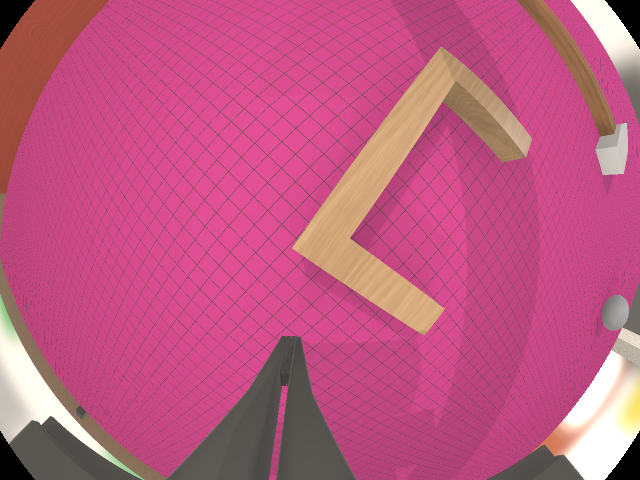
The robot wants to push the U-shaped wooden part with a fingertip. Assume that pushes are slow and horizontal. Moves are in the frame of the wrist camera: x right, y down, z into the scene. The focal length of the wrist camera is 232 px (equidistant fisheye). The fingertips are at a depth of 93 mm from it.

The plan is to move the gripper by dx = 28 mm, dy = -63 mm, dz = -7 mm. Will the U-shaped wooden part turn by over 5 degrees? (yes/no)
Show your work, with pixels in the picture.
The push goes from (291, 342) to (362, 190).
In the picture, it goes mostly up.
The center of mass is at (420, 163).
The push's line passes left of the center of mass.
Pushing up, left of the center of mass, turns it clockwise.
Answer: yes

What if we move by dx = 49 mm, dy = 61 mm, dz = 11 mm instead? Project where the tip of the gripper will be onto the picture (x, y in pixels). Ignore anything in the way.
(382, 419)
